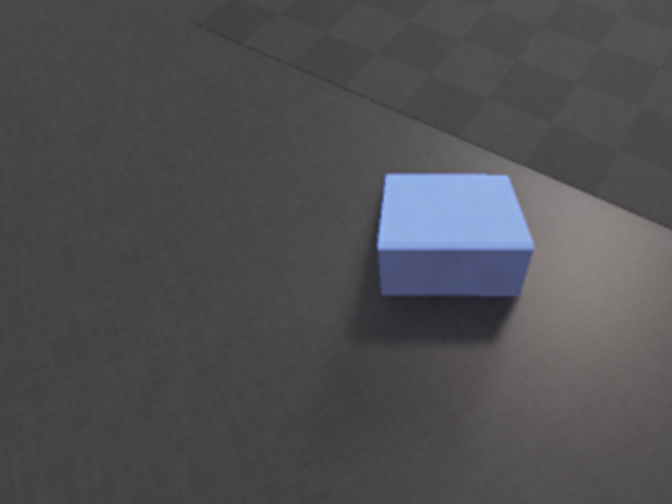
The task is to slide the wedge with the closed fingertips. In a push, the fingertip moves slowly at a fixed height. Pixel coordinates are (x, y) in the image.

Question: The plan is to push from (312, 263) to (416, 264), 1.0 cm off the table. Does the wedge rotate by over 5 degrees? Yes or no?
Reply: Yes
